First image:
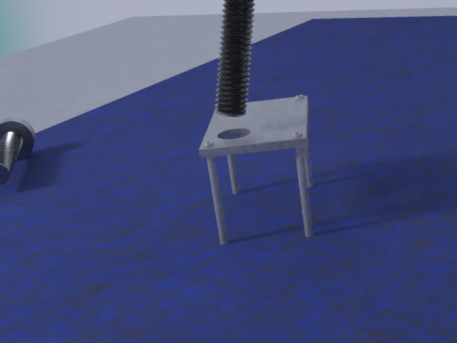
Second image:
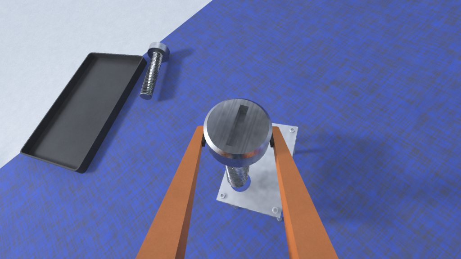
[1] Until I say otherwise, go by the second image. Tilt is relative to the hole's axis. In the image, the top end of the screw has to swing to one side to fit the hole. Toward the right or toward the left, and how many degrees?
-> Toward the left, 12°
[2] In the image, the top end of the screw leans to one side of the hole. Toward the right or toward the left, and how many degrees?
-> Toward the right, 12°
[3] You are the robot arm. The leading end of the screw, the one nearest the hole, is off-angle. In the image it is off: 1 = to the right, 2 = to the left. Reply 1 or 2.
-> 2
